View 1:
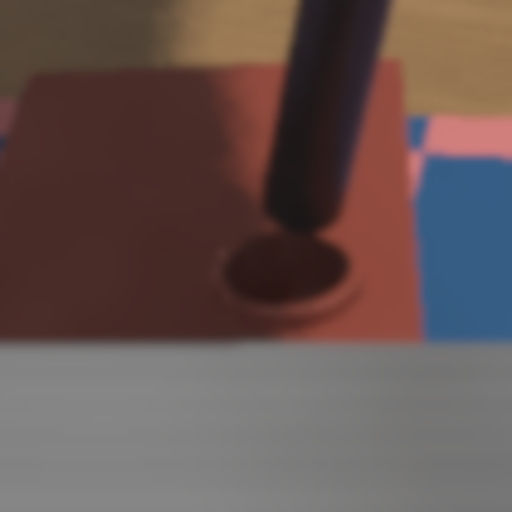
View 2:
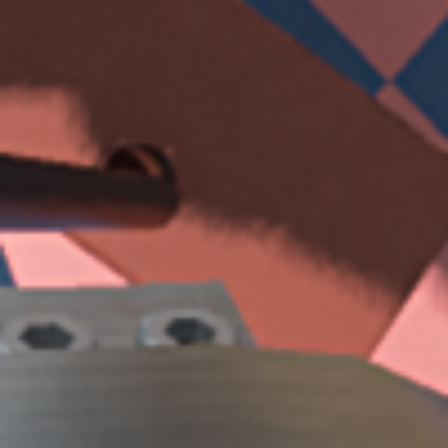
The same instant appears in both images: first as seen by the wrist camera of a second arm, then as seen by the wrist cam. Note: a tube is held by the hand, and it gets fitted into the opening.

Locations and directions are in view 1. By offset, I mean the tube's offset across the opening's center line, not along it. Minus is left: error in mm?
2 mm

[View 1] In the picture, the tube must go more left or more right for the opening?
More left

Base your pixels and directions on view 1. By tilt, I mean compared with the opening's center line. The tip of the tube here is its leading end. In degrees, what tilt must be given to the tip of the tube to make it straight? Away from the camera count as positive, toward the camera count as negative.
-18.8°

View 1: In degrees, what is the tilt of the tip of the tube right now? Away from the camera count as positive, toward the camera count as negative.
+18.8°

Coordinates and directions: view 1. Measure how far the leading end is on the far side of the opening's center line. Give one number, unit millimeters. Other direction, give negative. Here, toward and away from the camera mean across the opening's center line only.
+3
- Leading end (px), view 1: [302, 201]
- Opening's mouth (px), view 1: [287, 267]
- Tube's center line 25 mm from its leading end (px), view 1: [336, 40]
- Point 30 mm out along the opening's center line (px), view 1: [269, 20]
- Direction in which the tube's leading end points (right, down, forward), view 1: [-0.13, 0.74, 0.66]
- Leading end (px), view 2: [152, 203]
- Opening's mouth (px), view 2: [137, 182]
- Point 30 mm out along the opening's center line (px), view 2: [164, 179]
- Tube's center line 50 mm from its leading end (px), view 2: [70, 197]
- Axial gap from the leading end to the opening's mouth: 6 mm
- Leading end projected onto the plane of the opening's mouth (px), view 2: [147, 203]
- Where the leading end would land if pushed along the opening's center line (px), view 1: [305, 248]

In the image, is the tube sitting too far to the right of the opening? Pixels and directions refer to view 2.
Yes

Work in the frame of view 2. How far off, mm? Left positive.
-2 mm

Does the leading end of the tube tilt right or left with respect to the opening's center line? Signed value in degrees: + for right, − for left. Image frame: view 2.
+21.2

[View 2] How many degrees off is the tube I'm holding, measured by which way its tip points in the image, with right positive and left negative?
21.2°
